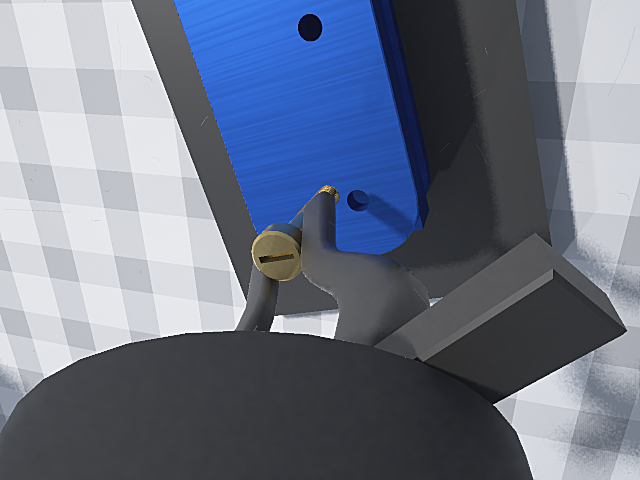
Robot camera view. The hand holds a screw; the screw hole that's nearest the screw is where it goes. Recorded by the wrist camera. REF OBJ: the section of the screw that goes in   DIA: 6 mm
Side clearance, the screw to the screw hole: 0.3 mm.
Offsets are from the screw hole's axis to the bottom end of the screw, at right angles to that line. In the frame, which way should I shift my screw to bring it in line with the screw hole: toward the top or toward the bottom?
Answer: bottom
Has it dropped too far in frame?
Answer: No
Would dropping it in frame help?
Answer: Yes
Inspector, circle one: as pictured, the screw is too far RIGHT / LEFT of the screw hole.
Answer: Left
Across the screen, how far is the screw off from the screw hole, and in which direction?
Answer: 5.3 mm to the left
